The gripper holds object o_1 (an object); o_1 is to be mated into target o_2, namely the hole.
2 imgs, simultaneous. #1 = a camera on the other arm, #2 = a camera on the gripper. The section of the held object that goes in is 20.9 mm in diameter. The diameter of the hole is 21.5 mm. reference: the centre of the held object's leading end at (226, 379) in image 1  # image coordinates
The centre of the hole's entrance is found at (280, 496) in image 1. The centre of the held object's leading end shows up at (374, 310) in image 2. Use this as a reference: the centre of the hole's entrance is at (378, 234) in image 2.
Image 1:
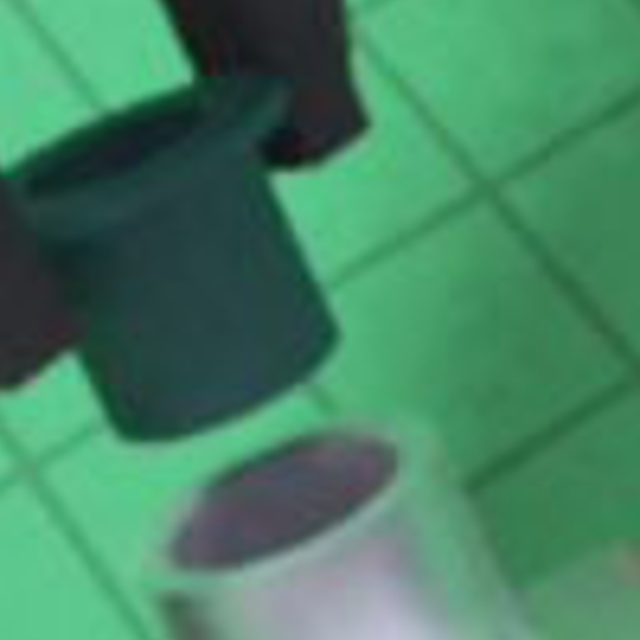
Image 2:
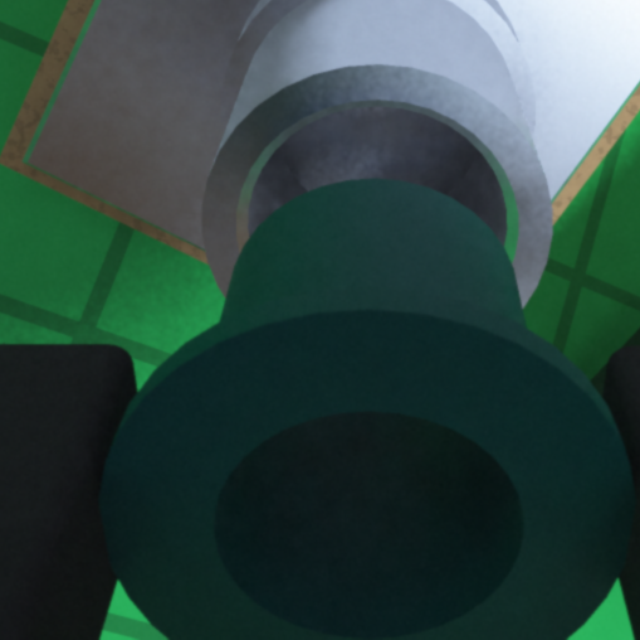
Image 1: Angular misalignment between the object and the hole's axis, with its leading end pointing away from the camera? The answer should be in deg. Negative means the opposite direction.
-1
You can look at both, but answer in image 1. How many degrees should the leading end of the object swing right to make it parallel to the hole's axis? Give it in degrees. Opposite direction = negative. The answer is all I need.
0
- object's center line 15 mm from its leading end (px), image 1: (151, 223)
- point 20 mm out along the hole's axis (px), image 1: (184, 295)
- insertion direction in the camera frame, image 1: [0.35, 0.85, 0.39]
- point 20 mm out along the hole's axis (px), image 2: (376, 378)
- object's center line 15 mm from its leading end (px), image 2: (371, 448)
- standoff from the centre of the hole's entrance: 11.7 mm
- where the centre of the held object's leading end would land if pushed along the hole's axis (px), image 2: (375, 234)
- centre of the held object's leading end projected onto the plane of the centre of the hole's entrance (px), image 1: (282, 495)
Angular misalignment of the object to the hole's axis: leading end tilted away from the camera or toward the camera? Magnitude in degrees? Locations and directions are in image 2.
1° toward
